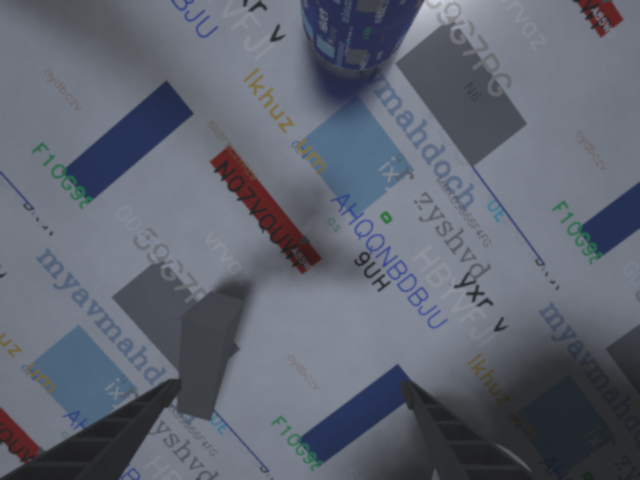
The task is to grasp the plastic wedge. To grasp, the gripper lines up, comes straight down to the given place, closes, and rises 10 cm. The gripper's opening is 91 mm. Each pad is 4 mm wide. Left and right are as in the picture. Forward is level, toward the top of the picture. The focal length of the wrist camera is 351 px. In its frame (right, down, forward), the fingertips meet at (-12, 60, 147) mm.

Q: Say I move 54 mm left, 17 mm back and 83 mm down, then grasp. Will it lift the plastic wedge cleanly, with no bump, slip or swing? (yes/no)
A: yes

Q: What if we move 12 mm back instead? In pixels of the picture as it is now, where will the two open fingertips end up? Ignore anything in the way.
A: (183, 411) and (399, 413)

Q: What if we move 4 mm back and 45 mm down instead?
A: (213, 348) and (380, 349)

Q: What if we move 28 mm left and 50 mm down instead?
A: (165, 337) and (329, 338)

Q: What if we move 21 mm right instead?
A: (232, 383) and (450, 385)

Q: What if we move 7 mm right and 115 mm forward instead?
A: (186, 96) and (426, 100)

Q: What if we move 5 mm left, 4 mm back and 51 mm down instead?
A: (208, 343) and (370, 344)

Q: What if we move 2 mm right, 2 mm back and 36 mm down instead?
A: (212, 351) and (387, 353)

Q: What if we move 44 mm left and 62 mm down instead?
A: (147, 328) and (301, 330)
